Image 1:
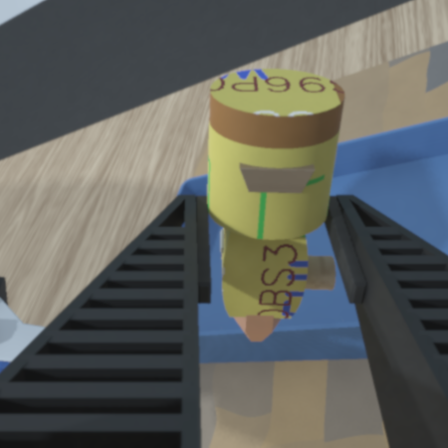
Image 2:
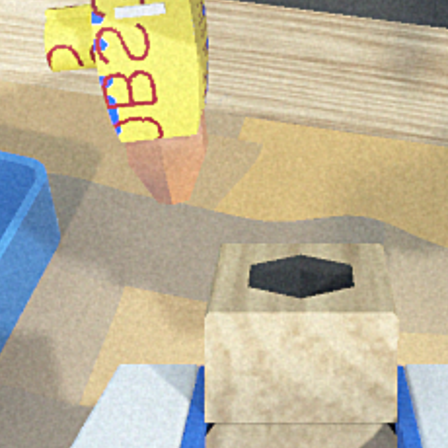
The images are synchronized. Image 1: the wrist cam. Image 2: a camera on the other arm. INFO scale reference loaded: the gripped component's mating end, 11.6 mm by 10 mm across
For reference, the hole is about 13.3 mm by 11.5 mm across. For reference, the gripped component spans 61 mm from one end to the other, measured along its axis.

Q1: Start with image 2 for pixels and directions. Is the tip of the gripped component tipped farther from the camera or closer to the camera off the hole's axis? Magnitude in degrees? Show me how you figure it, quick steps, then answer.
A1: Tip at x=174, y=198
20 mm back along its center line: x=156, y=52
If it were straight, that would be at x=173, y=50
The difference has a component of 1.4 px closer to the camera
At about 1.39 px/mm, that's 1.4 / 1.39 = 1.0 mm
Its back end leans asin(1.0 / 20) = 3° that way, so its tip points farther from the camera
Final answer: 3° farther
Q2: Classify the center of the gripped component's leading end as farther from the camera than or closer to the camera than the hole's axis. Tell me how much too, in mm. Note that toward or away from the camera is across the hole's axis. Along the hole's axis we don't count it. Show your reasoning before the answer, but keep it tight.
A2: Image 2: tip at x=174, y=198, hole at x=301, y=275
Image 1: tip at x=255, y=334, hole at x=131, y=394
Let g be the gap along the axis, d the offset away from image 2's camera, and s the offset to the right in image 2
s ≈ -15.2 mm
In image 2 it looks 9.9 mm out along the axis: 0.94 g + 0.35 d + 0.02 s = 9.9
In image 1 it looks 28.9 mm across the axis (right is positive): 1.0 d - 0.07 s = 28.9
Solving: g = 0.5 mm, d = 27.8 mm
Final answer: 27.8 mm farther
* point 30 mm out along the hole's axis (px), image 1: x=129, y=302
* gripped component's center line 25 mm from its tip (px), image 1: x=263, y=250
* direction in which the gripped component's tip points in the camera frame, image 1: [0.00, 0.84, 0.55]
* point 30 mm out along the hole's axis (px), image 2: x=301, y=6
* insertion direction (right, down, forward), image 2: [0.00, 1.00, 0.08]
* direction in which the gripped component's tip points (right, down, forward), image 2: [0.11, 0.99, 0.14]
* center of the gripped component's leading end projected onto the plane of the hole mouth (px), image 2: x=174, y=201
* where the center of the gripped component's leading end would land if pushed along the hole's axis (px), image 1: x=255, y=335
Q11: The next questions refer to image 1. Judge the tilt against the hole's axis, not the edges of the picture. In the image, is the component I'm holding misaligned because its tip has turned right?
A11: Yes
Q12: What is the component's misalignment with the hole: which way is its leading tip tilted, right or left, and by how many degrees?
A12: Right, 4 degrees
